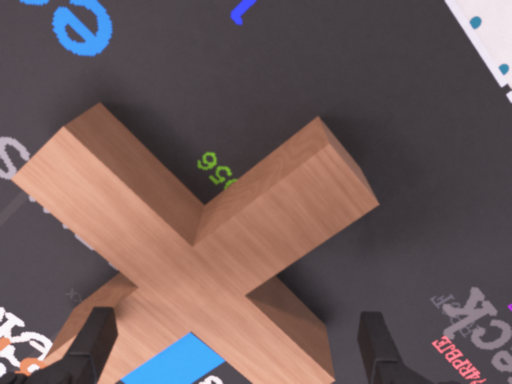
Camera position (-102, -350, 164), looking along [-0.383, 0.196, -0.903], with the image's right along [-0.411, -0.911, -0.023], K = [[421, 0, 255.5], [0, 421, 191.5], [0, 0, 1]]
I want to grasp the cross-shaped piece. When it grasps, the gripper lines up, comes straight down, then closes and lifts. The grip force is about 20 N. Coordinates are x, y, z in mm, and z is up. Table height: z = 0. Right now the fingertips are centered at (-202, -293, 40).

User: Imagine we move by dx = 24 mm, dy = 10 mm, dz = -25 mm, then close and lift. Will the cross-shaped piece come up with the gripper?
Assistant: Yes.
